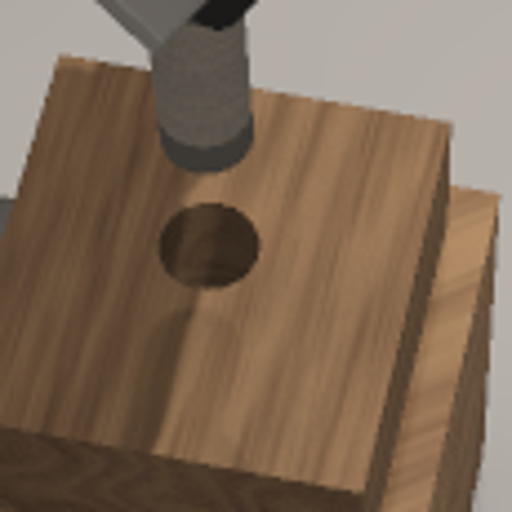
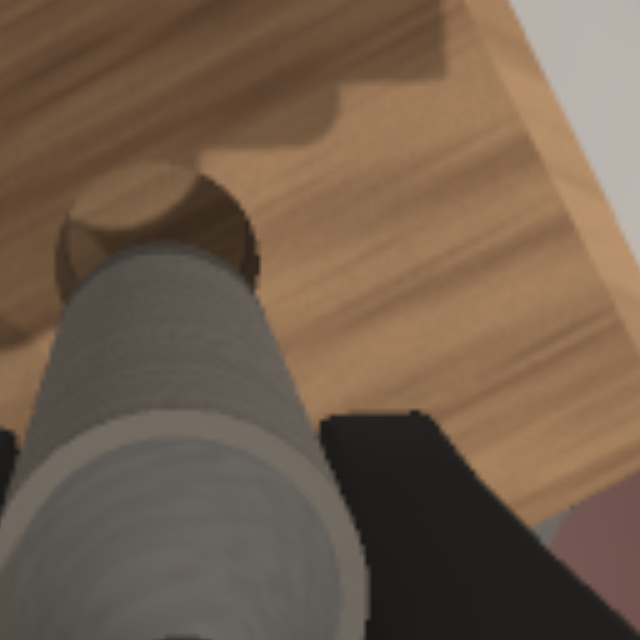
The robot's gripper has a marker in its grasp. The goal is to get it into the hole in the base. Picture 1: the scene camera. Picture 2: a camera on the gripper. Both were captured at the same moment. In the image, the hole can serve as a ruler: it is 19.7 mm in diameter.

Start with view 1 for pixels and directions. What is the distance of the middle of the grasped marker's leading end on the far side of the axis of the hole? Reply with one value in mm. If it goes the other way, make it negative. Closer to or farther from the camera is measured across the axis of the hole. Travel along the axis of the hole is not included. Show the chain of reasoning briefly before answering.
Leading end at (207, 138), hole at (208, 246)
Gap along the axis ≈ 40.2 mm
Pushed straight in, it lands at (219, 251)
Its miss has a component of 6.7 px toward the camera
Scale that way ≈ 4.44 px/mm
Offset = 6.7 / 4.44 = 1.5 mm
Answer: -1.5
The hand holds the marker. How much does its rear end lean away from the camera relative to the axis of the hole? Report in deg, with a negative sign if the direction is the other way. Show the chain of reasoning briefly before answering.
If it were straight, the marker would be seen about 33° from end-on
It's seen about 33° from end-on
Its rear end leans 33 - 33 = 0°
Answer: 0
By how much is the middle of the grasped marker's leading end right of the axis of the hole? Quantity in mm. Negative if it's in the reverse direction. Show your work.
Leading end at (207, 138), hole at (208, 246)
Gap along the axis ≈ 40.2 mm
Pushed straight in, it lands at (219, 251)
Its miss has a component of 10.3 px right
Scale that way ≈ 5.2 px/mm
Offset = 10.3 / 5.2 = 2.0 mm
Answer: 2.0
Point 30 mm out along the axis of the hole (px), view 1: (199, 162)
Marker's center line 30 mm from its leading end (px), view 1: (197, 41)
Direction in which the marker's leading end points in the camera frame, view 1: [0.00, 0.42, 0.91]
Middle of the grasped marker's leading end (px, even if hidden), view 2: (163, 348)
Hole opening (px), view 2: (157, 265)
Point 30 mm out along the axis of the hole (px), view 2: (157, 301)
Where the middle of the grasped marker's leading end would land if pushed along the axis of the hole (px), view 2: (161, 290)
